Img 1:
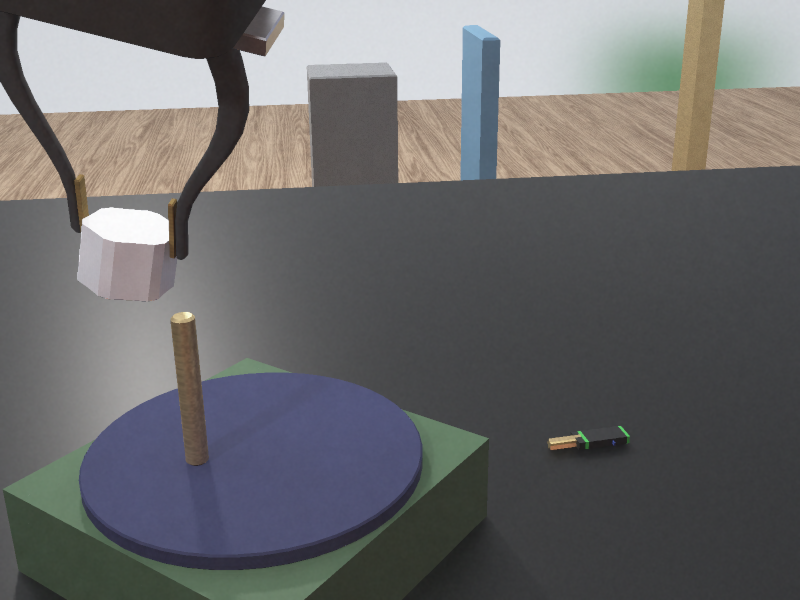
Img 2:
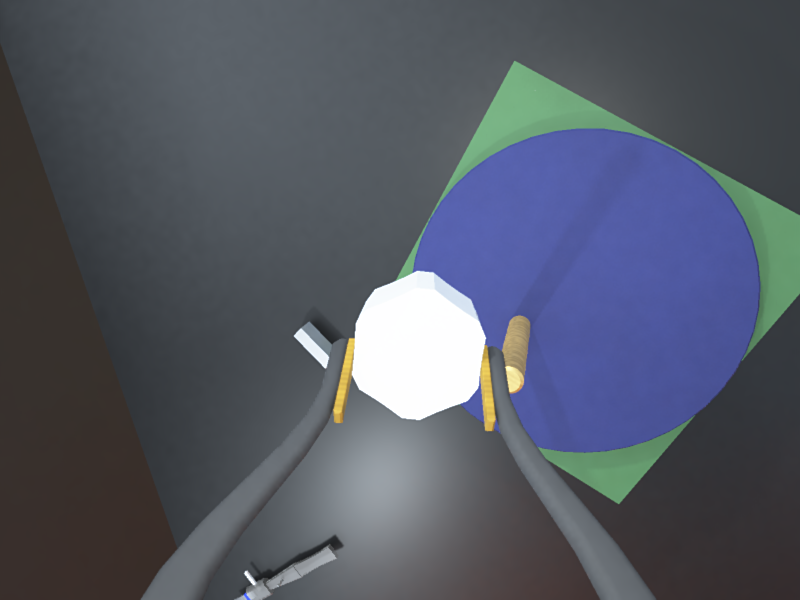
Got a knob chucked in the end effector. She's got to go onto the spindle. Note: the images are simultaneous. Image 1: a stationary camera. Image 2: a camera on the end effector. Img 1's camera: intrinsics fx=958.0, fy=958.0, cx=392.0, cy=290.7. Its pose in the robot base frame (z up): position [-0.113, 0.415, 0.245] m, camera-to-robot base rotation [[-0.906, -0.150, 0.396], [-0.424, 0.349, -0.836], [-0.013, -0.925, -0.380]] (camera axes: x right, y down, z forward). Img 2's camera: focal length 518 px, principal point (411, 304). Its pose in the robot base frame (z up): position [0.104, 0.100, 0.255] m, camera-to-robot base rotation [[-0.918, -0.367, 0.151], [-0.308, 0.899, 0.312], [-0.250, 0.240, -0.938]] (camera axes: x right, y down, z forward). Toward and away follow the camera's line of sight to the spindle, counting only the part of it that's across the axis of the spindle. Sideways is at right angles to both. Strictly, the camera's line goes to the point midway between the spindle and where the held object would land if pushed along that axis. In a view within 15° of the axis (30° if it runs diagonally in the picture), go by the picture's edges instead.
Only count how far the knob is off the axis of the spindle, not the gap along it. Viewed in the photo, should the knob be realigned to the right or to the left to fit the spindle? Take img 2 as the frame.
Right
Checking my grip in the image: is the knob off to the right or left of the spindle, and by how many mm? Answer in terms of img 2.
Left, 30.7 mm
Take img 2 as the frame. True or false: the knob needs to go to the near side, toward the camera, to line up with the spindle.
False
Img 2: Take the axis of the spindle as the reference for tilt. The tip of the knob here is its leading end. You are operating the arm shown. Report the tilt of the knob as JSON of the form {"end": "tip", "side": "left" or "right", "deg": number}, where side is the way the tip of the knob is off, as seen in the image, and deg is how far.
{"end": "tip", "side": "left", "deg": 12}
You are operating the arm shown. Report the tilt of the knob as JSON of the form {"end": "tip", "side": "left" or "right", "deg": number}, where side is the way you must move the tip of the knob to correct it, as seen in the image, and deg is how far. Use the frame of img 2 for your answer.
{"end": "tip", "side": "right", "deg": 12}
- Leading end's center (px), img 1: (126, 281)
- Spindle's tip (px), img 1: (182, 315)
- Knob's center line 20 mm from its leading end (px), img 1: (131, 232)
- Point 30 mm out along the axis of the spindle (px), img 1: (174, 237)
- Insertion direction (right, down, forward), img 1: [0.01, 0.92, 0.38]
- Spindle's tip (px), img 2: (508, 381)
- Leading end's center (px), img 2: (419, 329)
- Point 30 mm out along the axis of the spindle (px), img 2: (500, 427)
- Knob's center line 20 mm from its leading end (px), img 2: (418, 352)
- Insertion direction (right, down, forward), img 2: [0.25, -0.24, 0.94]
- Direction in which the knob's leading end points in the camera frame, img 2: [0.03, -0.25, 0.97]
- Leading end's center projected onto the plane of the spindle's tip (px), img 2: (423, 323)
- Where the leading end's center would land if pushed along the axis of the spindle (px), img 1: (127, 296)
